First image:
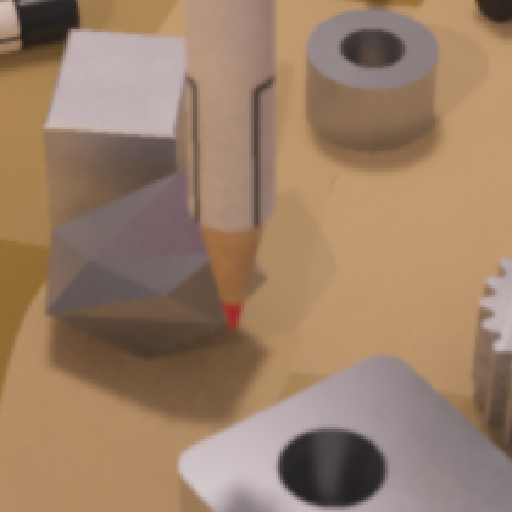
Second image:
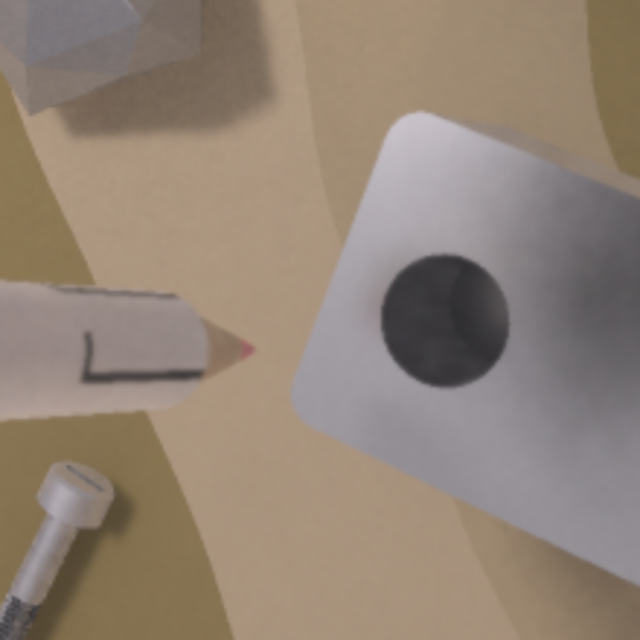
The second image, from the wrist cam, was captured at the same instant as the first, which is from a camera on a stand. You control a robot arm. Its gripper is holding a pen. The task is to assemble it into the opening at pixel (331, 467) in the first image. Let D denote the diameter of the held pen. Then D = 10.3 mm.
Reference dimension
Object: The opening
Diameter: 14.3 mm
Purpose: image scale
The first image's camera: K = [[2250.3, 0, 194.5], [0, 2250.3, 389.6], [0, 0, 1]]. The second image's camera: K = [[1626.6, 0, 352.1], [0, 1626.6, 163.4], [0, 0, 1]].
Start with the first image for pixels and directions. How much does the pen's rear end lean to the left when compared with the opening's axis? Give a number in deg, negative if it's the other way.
1.0
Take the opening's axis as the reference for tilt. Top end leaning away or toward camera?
away
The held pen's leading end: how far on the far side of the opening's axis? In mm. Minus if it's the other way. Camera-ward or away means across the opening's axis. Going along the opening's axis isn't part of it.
5.7
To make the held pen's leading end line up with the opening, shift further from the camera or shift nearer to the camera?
nearer
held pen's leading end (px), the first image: (233, 326)
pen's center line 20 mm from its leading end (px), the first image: (232, 194)
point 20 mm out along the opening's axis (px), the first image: (337, 357)
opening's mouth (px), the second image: (444, 320)
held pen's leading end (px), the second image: (250, 349)
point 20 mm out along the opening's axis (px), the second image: (385, 336)
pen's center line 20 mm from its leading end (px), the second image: (145, 350)
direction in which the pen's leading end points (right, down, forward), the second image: [0.40, 0.10, 0.91]
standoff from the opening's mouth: 19.3 mm
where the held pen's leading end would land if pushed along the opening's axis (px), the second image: (319, 333)
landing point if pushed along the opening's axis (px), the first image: (232, 432)
